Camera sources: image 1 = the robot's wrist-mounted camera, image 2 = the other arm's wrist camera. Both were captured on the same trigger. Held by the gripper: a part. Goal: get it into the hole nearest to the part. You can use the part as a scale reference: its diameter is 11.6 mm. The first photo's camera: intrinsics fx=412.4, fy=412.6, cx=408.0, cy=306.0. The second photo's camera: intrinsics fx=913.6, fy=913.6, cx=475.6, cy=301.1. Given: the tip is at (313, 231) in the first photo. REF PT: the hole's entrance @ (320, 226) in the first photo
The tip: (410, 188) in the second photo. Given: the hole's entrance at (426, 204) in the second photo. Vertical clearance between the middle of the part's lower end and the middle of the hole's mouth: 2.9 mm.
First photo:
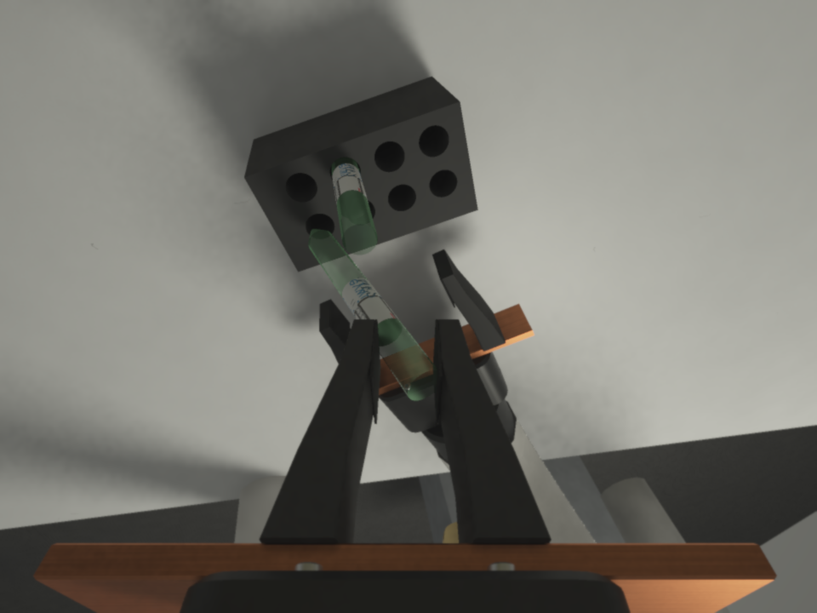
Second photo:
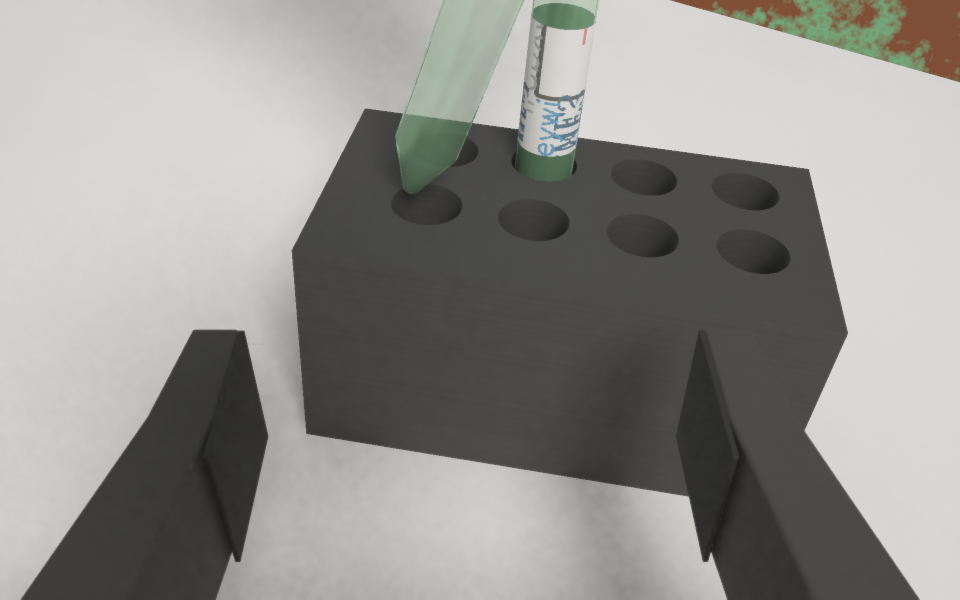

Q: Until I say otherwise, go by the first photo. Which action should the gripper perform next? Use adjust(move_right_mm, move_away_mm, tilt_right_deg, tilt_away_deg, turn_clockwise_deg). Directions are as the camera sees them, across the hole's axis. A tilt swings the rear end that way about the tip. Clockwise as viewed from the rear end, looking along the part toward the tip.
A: adjust(3.0, -1.0, -17, 2, 0)
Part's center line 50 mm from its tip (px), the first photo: (355, 289)
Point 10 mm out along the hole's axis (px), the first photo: (321, 237)
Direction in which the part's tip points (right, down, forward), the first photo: [-0.47, -0.56, 0.68]
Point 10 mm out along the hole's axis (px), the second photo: (428, 157)
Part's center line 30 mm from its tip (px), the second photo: (463, 52)
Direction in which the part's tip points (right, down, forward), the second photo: [-0.33, 0.65, 0.68]
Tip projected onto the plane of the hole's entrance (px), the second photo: (410, 201)
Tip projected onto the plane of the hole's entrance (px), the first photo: (313, 228)
